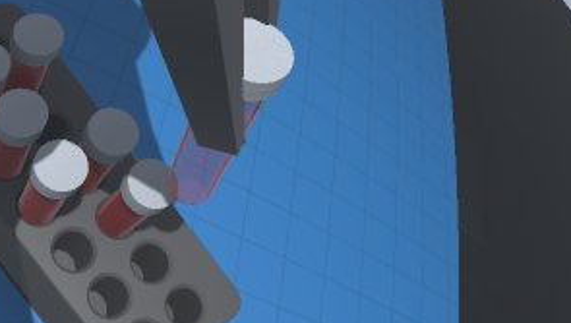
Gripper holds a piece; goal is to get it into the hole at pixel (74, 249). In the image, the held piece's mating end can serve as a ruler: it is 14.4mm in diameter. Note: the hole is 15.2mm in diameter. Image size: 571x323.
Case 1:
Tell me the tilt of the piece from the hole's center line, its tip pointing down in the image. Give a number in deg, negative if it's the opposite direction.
+4
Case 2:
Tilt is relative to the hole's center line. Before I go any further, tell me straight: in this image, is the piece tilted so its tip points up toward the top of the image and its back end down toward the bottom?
No
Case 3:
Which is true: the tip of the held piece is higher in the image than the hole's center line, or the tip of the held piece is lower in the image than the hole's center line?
higher
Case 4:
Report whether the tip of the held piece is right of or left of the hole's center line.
right
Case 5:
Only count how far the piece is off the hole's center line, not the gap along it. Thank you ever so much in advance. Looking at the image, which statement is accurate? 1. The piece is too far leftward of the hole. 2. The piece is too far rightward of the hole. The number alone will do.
2
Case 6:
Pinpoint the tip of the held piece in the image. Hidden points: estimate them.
(189, 184)
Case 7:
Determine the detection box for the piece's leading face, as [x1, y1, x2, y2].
[169, 165, 210, 203]
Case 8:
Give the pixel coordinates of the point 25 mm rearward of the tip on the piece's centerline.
(207, 147)
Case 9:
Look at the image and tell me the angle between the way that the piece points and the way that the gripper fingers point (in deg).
19
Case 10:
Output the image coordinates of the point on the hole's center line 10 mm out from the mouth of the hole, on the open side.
(80, 243)
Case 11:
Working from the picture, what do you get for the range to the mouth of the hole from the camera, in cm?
22.5 cm
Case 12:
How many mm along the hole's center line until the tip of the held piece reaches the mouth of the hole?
51 mm
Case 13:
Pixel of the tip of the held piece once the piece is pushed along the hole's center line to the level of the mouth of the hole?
(136, 227)
